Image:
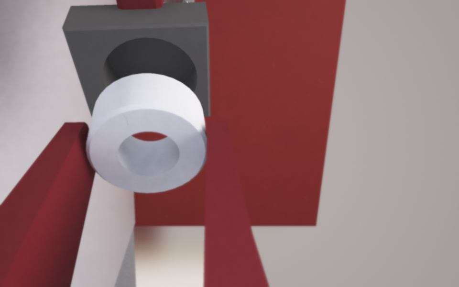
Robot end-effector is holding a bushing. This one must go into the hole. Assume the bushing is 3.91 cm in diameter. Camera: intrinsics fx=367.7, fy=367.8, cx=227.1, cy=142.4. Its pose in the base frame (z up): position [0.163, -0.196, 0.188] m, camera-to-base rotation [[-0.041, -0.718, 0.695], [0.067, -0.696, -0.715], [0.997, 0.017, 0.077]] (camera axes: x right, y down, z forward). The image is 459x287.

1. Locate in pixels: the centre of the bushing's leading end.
(149, 120)
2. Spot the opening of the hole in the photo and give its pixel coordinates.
(151, 79)
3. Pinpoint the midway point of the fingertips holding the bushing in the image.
(150, 139)
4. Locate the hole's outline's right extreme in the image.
(196, 83)
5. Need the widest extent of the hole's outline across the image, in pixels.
95
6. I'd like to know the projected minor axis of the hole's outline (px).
75
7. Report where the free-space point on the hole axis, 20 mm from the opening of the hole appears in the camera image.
(149, 108)
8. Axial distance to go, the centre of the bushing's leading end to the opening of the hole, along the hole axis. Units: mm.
37 mm
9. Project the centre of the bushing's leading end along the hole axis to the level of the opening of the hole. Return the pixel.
(153, 63)
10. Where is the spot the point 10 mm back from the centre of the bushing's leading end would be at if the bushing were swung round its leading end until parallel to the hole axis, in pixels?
(148, 140)
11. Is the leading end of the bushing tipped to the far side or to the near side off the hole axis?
Far side
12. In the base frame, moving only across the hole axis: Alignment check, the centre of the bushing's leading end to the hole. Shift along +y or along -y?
-y
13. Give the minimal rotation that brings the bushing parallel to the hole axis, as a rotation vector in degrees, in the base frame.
[0, -2, 5]
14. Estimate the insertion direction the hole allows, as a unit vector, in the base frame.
[1.00, 0.00, -0.07]
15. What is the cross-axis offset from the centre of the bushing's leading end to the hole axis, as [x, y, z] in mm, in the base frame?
[-0.1, -8.5, -1.5]
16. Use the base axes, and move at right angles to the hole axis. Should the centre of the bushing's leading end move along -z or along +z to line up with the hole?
-z
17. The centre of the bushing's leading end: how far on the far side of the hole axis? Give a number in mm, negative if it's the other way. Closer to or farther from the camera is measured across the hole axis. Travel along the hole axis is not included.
-9
